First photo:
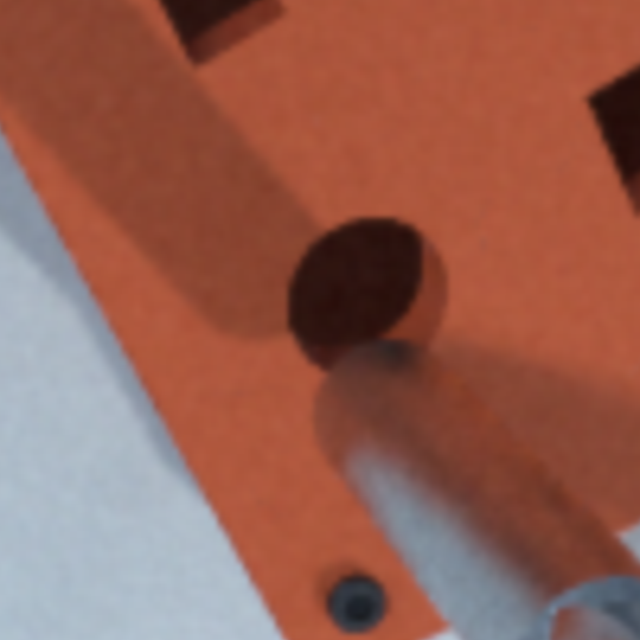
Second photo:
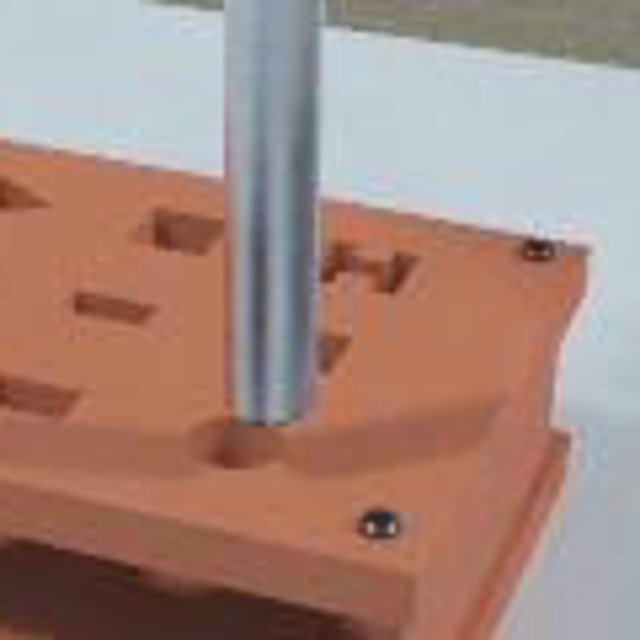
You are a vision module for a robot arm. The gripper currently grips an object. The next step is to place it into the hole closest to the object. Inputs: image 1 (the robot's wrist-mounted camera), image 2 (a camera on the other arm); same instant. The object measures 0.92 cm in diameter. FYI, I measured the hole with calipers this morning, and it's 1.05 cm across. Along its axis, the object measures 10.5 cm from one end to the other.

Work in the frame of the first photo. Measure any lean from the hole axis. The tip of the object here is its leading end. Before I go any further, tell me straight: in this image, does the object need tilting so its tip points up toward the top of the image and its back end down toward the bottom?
Yes
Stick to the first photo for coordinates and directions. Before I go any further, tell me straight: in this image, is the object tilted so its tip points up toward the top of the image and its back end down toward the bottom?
No
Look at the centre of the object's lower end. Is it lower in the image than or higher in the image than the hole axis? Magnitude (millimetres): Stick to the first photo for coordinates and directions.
lower, 5 mm
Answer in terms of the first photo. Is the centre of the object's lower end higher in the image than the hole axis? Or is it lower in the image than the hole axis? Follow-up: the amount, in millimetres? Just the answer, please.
lower, 5 mm
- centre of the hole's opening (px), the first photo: (367, 299)
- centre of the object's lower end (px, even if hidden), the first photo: (380, 408)
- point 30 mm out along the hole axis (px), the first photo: (486, 453)
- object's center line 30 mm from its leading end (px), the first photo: (511, 559)
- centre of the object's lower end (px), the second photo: (269, 408)
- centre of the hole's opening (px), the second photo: (236, 442)
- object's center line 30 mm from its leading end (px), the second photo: (273, 126)
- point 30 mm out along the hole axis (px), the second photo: (246, 174)
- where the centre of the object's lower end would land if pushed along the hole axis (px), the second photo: (267, 463)
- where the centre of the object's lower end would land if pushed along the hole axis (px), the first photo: (359, 377)
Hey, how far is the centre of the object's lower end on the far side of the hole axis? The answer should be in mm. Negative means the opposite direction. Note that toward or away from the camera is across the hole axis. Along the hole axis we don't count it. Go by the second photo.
-4
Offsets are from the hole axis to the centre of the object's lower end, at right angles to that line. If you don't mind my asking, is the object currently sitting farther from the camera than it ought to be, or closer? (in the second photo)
closer
